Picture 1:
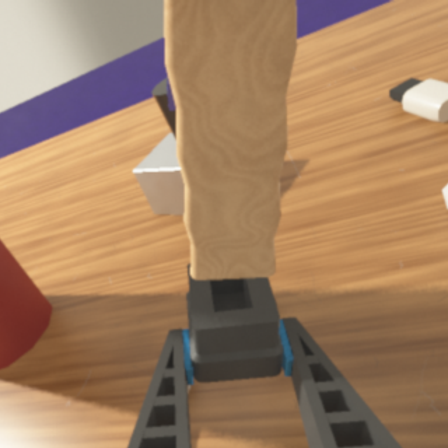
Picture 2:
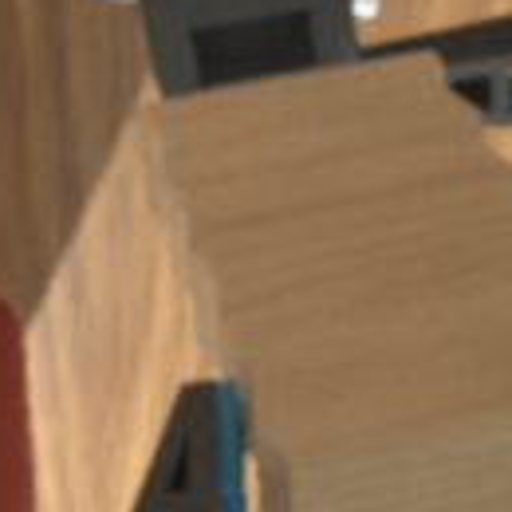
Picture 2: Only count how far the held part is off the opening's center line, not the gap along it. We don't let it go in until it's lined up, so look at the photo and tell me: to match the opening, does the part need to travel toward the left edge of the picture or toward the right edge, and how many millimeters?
Toward the left edge, 1.7 mm
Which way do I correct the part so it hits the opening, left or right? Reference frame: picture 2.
left
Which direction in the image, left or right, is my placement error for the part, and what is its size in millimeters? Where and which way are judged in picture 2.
Right, 1.7 mm
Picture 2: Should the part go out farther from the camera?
Yes
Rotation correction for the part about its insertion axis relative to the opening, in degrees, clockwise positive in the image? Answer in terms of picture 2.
-6
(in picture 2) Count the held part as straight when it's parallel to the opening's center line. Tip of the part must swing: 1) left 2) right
2
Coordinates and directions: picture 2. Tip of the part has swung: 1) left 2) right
1
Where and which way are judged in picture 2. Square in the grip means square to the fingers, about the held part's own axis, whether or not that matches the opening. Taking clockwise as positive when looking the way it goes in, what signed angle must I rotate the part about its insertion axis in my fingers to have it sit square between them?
-6°
